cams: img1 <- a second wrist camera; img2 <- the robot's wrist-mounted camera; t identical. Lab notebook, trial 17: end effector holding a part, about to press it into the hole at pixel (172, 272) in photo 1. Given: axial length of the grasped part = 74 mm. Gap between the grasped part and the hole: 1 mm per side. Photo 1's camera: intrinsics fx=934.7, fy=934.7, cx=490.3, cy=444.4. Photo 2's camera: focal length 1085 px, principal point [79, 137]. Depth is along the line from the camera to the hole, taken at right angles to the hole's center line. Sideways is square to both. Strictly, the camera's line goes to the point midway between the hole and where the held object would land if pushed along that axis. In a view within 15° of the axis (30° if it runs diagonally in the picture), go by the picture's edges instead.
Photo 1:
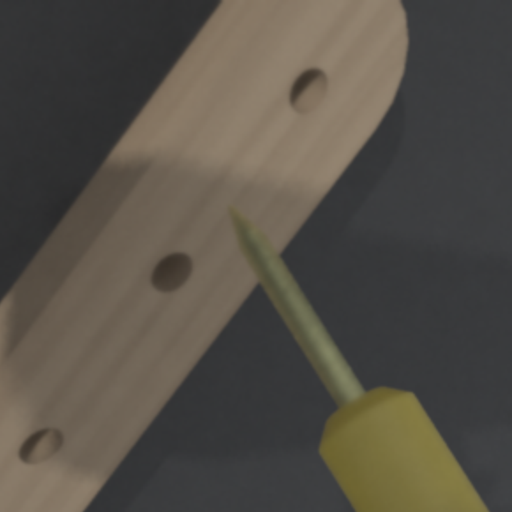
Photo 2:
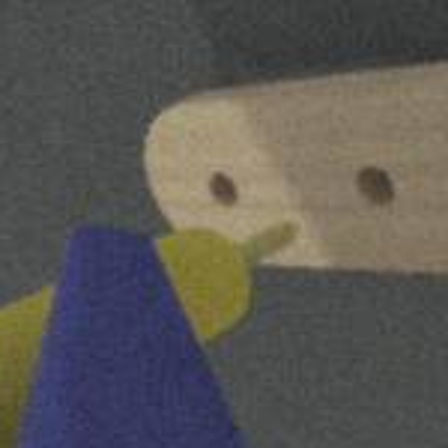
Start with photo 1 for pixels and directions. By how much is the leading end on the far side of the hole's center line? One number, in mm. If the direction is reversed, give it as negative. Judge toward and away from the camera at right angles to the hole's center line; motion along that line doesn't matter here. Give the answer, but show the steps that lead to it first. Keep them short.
Photo 1: leading end at [230, 206], hole at [172, 272]
Photo 2: leading end at [298, 225], hole at [375, 186]
Let g be the gap along the axis, d the offset away from photo 1's camera, and s the offset downward in photo 1
s ≈ -9.2 mm
In photo 1 it looks -0.6 mm out along the axis: 0.75 g + 0.66 d + 0.04 s = -0.6
In photo 2 it looks 10.0 mm out along the axis: 0.67 g - 0.45 d - 0.59 s = 10.0
Solving: g = 3.7 mm, d = -4.6 mm
Final answer: -4.6

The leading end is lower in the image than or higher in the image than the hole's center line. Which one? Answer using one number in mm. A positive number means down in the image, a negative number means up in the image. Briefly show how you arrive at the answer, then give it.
Leading end at [230, 206], hole at [172, 272]
Gap along the axis ≈ 3.7 mm
Pushed straight in, it lands at [207, 187]
Its miss has a component of 87.4 px up in the image
Scale that way ≈ 9.54 px/mm
Offset = 87.4 / 9.54 = 9.2 mm
Final answer: -9.2

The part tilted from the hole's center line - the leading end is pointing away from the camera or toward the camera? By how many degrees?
Toward, 16°

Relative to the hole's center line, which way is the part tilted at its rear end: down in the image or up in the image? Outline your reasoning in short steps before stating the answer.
Leading end at [230, 206]
30 mm back along its center line: [386, 454]
If it were straight, that would be at [432, 380]
The difference has a component of 84.7 px down in the image
At about 10.63 px/mm, that's 84.7 / 10.63 = 8.0 mm
Its rear end leans asin(8.0 / 30) = 15° that way, so its leading end points up in the image
Final answer: Down
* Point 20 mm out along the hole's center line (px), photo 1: [289, 382]
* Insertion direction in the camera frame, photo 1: [-0.71, -0.61, 0.35]
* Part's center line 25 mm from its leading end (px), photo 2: [207, 275]
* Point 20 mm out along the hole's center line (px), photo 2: [270, 265]
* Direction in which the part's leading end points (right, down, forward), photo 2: [0.54, -0.14, 0.83]
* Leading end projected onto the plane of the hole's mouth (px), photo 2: [316, 212]
